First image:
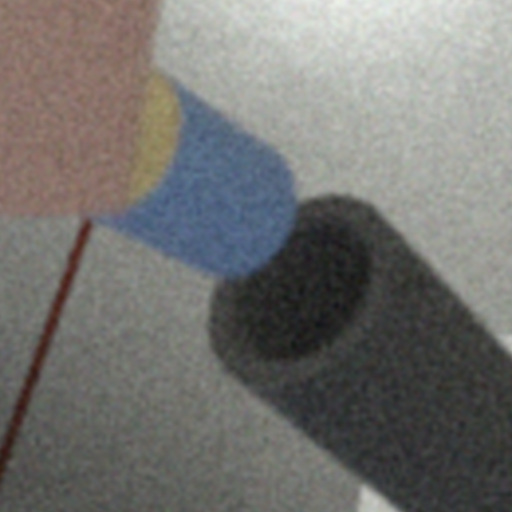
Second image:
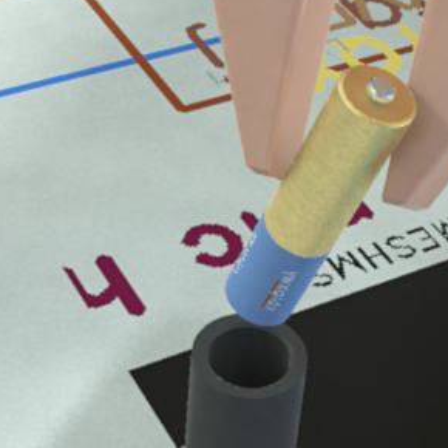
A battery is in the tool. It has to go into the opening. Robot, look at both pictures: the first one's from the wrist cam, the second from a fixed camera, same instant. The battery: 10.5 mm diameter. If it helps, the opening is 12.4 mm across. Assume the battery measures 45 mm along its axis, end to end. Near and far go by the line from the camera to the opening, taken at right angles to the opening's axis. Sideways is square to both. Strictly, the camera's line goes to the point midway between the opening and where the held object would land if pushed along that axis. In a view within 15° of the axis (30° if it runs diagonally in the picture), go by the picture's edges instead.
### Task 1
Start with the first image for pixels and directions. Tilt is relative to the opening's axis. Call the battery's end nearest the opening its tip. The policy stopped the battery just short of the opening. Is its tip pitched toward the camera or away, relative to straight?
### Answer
Its tip is pitched away from the camera.
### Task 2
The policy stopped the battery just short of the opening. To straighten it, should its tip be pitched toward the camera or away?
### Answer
Its tip should be pitched toward the camera.
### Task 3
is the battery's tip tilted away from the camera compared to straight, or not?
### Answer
yes
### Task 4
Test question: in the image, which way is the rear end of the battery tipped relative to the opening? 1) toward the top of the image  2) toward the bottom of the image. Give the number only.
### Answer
2
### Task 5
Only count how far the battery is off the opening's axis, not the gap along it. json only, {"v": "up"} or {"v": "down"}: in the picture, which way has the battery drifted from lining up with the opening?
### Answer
{"v": "up"}
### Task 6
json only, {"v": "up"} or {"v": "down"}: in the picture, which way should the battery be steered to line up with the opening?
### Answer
{"v": "down"}
